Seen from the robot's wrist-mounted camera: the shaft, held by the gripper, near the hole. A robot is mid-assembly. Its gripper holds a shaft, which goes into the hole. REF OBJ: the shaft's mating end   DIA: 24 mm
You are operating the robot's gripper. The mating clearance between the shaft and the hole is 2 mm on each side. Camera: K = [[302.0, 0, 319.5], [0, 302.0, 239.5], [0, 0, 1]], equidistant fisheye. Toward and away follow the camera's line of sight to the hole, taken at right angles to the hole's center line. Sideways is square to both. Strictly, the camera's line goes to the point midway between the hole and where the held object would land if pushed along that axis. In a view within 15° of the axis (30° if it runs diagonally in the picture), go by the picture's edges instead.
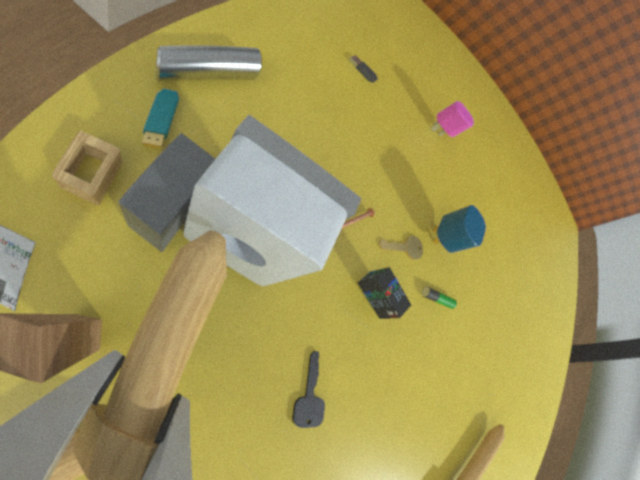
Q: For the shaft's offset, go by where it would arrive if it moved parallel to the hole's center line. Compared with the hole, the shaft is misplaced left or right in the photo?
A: Left
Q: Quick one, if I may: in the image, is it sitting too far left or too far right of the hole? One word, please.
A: left
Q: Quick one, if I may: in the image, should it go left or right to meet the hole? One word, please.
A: right
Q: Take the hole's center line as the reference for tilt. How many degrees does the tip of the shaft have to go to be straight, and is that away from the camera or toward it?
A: 4°, toward the camera
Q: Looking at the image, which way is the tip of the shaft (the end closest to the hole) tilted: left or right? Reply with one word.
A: left
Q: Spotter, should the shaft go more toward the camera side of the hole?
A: No
